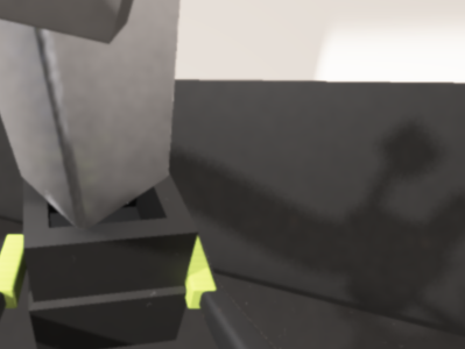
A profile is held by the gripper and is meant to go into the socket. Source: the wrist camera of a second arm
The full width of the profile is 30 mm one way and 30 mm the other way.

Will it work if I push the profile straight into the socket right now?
No. Tilt the profile's tail end 6 degrees right and 8 degrees to the far side, pivoting on its leading end. Roll it 30 degrees clockwise, as seen from its tail end. Shift the profile 2.2 mm right. Then slide it straight in.
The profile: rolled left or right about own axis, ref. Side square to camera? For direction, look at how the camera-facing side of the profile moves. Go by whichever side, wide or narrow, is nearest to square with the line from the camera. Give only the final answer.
Right
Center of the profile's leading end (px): (92, 173)
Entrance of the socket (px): (100, 188)
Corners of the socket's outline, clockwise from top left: (44, 163), (141, 156), (167, 218), (48, 228)
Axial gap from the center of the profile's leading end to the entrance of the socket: 5.2 mm
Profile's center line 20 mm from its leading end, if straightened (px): (92, 100)
